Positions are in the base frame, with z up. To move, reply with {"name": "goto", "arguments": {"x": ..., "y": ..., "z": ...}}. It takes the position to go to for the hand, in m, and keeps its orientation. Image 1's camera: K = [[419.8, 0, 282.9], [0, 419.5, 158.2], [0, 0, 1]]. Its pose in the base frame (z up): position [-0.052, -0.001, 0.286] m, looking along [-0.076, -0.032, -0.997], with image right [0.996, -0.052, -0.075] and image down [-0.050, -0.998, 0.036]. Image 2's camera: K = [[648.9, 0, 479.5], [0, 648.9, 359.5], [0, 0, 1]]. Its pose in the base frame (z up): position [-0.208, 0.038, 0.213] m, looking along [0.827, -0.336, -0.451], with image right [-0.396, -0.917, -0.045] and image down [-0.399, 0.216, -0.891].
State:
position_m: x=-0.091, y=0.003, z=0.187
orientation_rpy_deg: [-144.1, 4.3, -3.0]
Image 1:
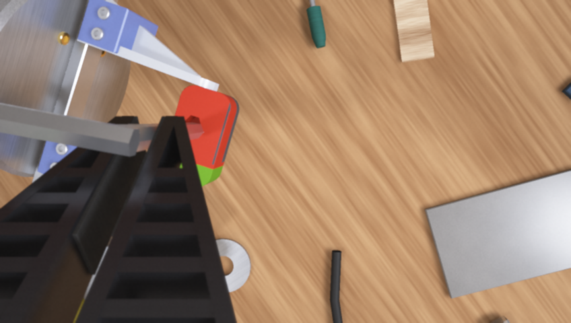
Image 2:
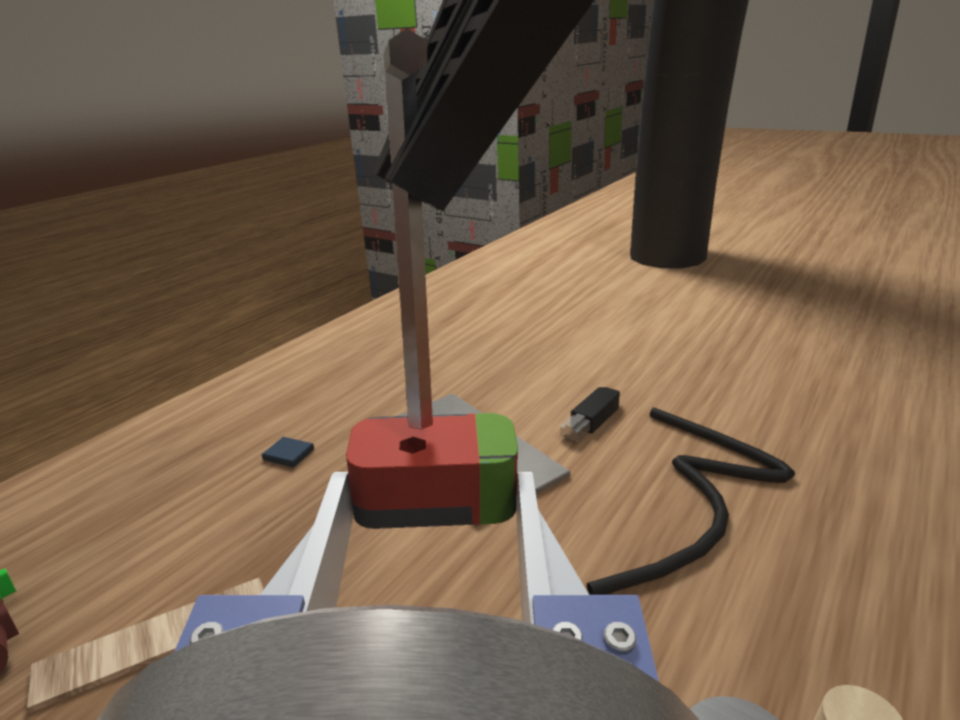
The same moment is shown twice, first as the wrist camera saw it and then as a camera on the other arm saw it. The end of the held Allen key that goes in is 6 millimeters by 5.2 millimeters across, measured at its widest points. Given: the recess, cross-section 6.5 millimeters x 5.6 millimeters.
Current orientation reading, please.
[-144.1, 4.3, -3.0]

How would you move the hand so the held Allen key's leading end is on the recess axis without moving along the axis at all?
{"name": "goto", "arguments": {"x": -0.093, "y": 0.006, "z": 0.187}}
